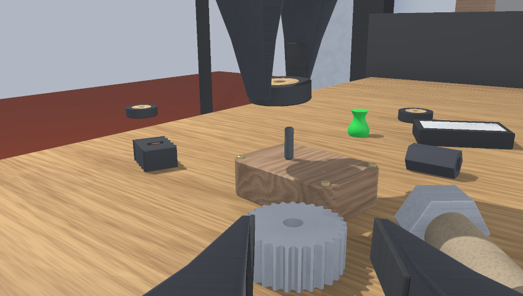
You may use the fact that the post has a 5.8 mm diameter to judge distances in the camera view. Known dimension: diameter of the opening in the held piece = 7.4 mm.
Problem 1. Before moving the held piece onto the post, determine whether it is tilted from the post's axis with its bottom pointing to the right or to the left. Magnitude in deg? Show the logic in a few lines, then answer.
Bottom at (279, 99)
10 mm back along its center line: (279, 82)
If it were straight, that would be at (280, 82)
The difference has a component of 0.6 px to the left
At about 1.71 px/mm, that's 0.6 / 1.71 = 0.4 mm
Its back end leans asin(0.4 / 10) = 2° that way, so its bottom points to the right
=> 2° right
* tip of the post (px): (289, 127)
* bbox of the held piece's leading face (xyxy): [248, 93, 311, 106]
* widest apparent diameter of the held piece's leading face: 63 px
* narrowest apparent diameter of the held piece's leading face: 13 px
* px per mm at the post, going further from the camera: 0.4
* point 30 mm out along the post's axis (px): (289, 79)
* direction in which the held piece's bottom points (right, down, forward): [0.04, 0.95, 0.32]

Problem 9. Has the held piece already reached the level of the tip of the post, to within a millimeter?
no
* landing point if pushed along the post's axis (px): (279, 131)
